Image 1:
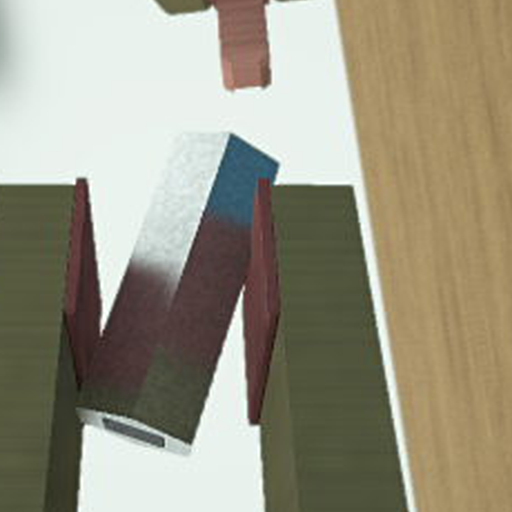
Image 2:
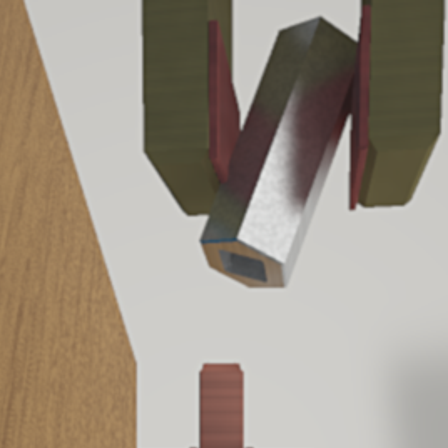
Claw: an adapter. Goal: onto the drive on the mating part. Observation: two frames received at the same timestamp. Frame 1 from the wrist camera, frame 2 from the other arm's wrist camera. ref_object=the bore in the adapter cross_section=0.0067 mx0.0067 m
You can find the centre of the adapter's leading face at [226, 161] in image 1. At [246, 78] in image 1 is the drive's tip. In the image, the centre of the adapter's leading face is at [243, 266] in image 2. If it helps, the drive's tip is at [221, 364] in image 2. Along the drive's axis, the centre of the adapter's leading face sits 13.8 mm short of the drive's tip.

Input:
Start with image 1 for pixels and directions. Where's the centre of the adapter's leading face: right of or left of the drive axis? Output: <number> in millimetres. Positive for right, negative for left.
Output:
-3
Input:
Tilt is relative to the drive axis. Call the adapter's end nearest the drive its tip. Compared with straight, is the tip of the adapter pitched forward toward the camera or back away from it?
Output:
The tip is pitched forward toward the camera.
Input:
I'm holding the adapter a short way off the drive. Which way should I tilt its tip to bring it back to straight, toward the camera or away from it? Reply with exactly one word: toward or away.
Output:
away
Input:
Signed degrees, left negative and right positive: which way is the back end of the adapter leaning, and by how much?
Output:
-19°
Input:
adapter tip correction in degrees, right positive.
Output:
-19
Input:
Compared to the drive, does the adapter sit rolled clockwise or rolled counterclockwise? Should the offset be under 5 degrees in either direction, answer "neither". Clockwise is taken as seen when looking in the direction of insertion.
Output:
Clockwise
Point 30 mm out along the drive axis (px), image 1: [261, 275]
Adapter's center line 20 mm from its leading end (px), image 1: [174, 313]
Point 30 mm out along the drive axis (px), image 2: [221, 149]
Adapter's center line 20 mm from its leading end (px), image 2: [290, 141]
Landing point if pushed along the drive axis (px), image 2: [243, 364]
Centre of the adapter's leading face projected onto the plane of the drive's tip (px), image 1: [222, 79]
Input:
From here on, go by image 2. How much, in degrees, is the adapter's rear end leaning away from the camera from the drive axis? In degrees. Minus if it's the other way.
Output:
9
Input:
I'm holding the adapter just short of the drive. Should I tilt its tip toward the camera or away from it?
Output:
Away from the camera.
